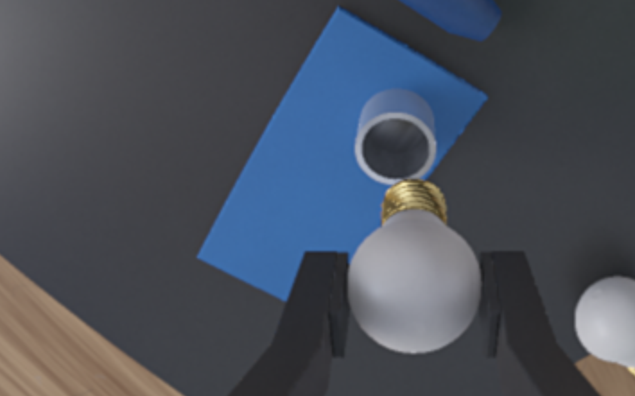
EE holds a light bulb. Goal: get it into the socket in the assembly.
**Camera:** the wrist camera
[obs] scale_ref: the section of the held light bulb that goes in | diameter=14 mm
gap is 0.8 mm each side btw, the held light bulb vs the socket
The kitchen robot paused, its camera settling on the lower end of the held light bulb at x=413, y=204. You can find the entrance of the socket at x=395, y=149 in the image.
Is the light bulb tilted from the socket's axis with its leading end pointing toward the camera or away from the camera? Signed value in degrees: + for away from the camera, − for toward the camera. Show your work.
If it were straight, the light bulb would be seen about 31° from end-on
It's seen about 30° from end-on
Its tail end leans 31 - 30 = 1° toward the camera, so its leading end points away from the camera
So: +1

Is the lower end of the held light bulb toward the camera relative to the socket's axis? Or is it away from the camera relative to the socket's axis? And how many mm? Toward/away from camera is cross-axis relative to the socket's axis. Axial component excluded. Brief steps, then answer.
Leading end at x=413, y=204, socket at x=395, y=149
Gap along the axis ≈ 10.6 mm
Pushed straight in, it lands at x=413, y=181
Its miss has a component of 31.0 px away from the camera
Scale that way ≈ 3.86 px/mm
Offset = 31.0 / 3.86 = 8.0 mm
So: 8.0 mm away

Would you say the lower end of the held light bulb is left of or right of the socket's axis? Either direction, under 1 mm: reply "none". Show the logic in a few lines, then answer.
Leading end at x=413, y=204, socket at x=395, y=149
Gap along the axis ≈ 10.6 mm
Pushed straight in, it lands at x=413, y=181
Its miss has a component of 19.0 px right
Scale that way ≈ 4.36 px/mm
Offset = 19.0 / 4.36 = 4.4 mm
So: Right
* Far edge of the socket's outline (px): x=394, y=179
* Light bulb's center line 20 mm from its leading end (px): x=414, y=256
